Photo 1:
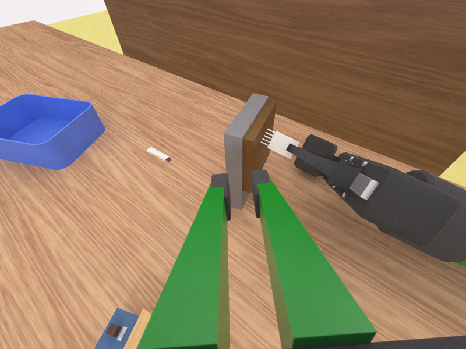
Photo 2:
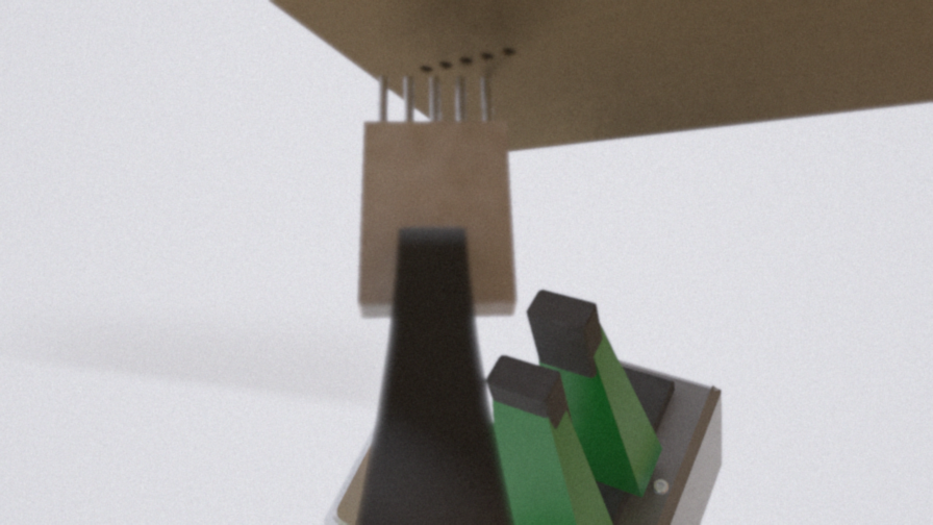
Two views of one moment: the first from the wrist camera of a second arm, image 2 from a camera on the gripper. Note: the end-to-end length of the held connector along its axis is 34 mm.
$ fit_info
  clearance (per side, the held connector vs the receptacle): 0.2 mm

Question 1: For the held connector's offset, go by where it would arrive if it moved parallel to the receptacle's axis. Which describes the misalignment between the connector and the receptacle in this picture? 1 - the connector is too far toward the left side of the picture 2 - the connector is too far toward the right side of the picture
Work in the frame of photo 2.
1
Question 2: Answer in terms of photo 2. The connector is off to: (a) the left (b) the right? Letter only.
a
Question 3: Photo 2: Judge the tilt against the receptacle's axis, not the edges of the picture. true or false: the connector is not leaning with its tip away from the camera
false
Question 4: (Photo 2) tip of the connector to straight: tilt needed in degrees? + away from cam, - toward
-12°
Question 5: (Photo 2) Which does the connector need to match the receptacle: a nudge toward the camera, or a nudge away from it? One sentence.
It needs a nudge toward the camera.
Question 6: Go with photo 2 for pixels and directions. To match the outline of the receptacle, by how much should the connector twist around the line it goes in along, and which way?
Anticlockwise, 38°.
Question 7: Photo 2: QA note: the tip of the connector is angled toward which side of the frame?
Left
